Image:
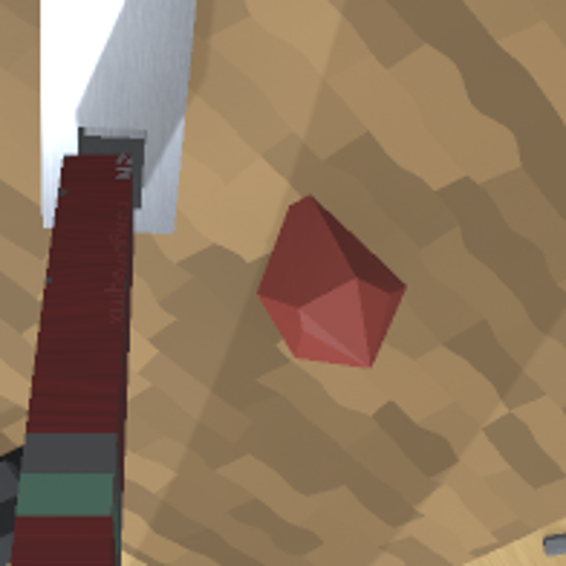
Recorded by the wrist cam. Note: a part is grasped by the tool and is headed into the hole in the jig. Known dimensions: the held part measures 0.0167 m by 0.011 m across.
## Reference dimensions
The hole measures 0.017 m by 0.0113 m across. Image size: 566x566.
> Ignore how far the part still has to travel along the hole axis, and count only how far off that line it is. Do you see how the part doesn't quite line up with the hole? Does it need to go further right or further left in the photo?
It needs to go further right.
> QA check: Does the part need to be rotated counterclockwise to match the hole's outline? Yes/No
No
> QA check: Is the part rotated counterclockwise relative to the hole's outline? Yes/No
Yes
